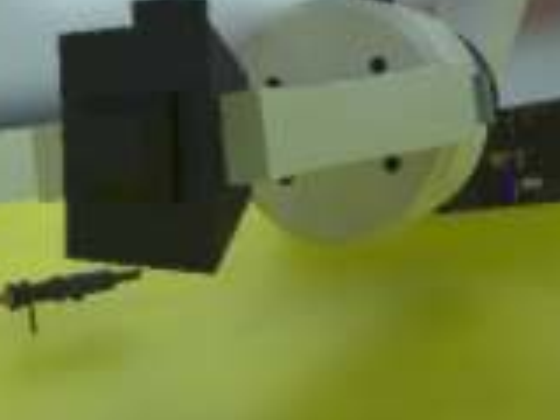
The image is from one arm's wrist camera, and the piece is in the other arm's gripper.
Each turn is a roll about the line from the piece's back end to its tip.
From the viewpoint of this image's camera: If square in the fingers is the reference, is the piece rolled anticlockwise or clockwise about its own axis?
clockwise

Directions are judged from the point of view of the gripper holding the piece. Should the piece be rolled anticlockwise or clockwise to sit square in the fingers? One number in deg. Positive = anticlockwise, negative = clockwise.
-6

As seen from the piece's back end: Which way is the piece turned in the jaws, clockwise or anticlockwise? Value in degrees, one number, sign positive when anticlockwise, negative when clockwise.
+6

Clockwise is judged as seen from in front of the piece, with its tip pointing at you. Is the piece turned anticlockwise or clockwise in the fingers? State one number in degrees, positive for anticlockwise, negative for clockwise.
-6
